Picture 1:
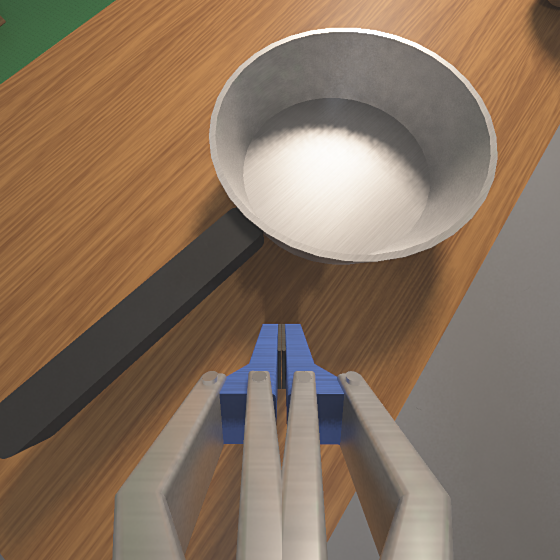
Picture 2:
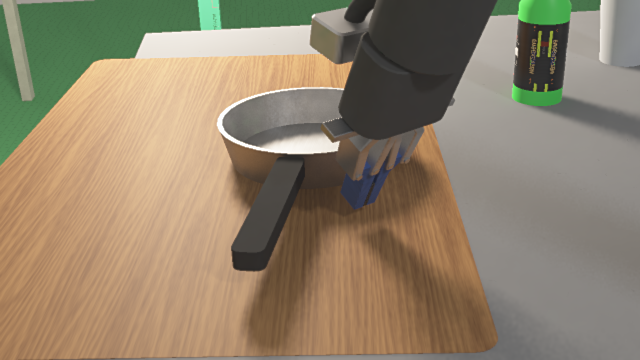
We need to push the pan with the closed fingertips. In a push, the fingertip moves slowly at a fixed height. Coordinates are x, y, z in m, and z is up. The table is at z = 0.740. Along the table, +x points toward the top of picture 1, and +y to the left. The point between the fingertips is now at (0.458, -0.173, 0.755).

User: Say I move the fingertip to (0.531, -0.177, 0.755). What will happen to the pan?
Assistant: It slides, and turns clockwise by about 5° (seen from above).

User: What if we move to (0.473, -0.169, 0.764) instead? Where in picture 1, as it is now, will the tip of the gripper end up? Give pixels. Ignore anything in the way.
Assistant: (274, 309)
